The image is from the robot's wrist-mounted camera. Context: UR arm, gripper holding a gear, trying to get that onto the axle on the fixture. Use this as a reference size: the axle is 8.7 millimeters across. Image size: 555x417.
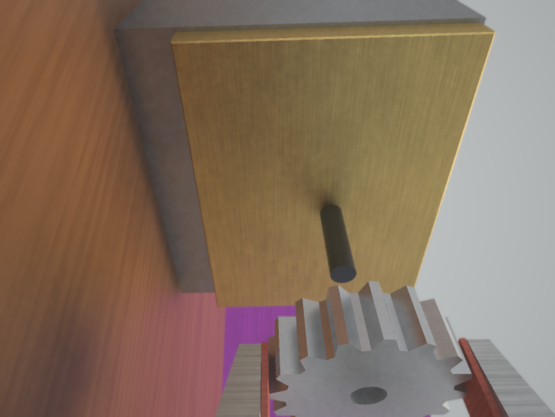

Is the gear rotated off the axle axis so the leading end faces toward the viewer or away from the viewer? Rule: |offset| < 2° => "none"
none

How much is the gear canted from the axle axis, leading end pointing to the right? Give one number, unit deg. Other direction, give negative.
0

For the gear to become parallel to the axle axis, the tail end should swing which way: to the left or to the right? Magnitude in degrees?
0°
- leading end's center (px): [356, 339]
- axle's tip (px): [343, 274]
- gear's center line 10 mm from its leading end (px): [363, 373]
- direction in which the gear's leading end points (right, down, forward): [-0.01, -0.63, 0.77]

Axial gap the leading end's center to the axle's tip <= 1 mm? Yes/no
no
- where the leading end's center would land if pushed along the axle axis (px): [343, 274]
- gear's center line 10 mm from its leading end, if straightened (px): [363, 373]
